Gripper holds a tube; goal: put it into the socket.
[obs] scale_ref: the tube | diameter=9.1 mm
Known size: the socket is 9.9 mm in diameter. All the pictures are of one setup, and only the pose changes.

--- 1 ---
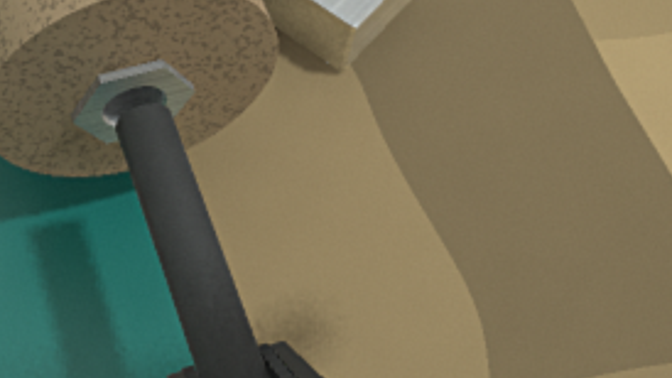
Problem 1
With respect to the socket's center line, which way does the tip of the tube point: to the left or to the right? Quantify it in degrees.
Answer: 0.0°

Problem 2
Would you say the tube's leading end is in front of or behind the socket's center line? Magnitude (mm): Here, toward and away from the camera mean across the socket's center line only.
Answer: 3.3 mm in front

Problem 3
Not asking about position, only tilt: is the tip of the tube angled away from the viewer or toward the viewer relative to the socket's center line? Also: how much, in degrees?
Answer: 0.0°

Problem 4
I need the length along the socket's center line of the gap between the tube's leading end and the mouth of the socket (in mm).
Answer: 5.0

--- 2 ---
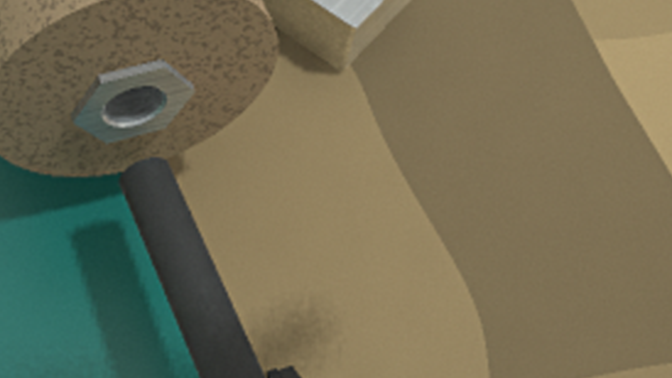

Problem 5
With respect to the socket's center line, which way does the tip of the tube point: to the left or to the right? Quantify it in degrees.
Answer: 3.8° left

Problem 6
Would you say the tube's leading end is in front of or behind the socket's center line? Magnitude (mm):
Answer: 12.6 mm behind

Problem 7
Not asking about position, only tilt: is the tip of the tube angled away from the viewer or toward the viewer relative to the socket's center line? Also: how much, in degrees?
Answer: 3.5° away

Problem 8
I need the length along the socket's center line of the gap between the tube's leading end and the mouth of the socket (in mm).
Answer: 5.3
